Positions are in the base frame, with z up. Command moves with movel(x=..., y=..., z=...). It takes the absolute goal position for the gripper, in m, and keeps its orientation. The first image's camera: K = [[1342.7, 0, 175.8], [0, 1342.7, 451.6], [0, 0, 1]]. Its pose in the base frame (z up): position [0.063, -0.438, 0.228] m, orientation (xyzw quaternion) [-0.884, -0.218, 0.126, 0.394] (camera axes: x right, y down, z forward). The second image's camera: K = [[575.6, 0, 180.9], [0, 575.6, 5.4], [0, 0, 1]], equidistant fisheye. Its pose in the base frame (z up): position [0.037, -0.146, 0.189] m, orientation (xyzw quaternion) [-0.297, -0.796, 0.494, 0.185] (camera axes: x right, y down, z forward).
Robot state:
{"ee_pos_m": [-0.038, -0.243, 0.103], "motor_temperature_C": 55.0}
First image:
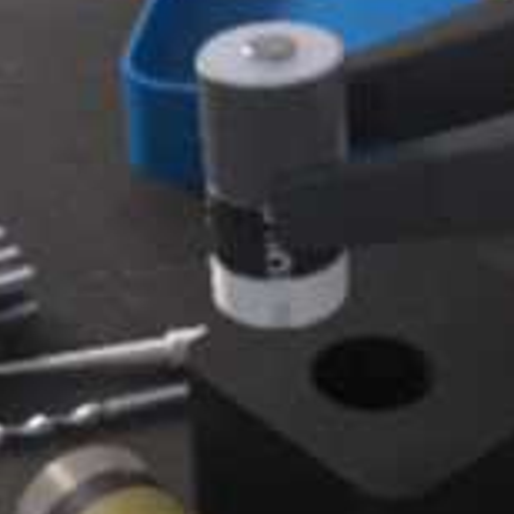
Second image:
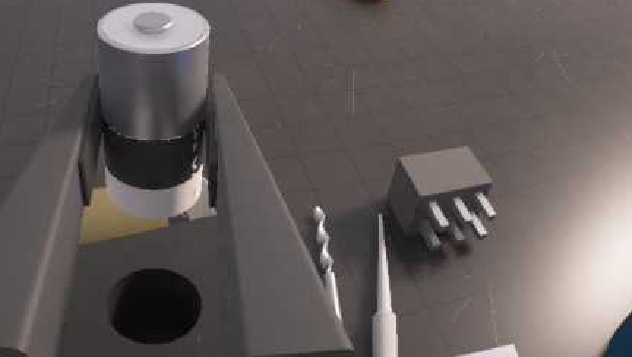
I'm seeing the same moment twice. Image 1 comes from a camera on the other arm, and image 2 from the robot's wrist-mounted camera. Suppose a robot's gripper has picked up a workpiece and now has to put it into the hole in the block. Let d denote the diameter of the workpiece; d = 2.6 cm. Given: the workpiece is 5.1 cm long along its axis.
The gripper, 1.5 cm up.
movel(x=-0.038, y=-0.243, z=0.118)

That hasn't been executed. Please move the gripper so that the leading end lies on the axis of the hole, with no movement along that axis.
movel(x=-0.024, y=-0.227, z=0.103)
